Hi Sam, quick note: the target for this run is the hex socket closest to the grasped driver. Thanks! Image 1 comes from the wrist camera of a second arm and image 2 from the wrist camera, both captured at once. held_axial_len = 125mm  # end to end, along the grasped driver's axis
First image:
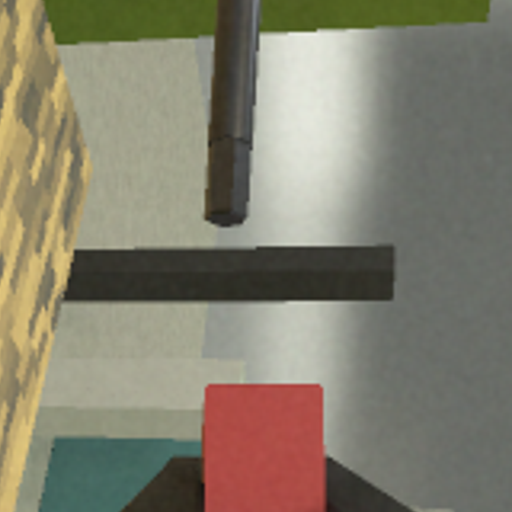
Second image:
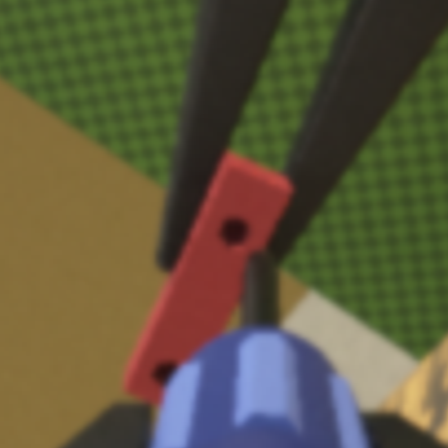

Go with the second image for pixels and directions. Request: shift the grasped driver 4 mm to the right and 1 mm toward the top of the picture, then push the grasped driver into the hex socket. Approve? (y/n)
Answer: No. That move goes the wrong way. Swing the grasped driver's tail end 3° to the right, pivoting on its tip. Twist it 13° clockwise, as seen from its tail end. Shift the grasped driver 4 mm to the left and 1 mm toward the top of the picture. Then slide it straight in.
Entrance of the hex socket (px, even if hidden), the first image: (255, 402)
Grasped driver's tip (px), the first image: (225, 220)
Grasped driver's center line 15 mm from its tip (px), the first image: (232, 111)
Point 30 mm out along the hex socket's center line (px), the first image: (252, 175)
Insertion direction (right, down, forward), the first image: [0.00, 0.99, -0.16]
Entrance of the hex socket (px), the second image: (234, 232)
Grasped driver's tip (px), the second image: (260, 263)
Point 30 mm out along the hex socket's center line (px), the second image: (241, 267)
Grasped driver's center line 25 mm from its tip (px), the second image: (260, 293)
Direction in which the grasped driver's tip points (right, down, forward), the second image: [0.07, -0.32, 0.95]
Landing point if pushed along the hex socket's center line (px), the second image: (253, 236)
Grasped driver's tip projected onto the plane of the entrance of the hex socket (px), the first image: (226, 401)
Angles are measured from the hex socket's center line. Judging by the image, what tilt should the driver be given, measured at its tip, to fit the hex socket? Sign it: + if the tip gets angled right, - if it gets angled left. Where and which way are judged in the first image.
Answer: 4°
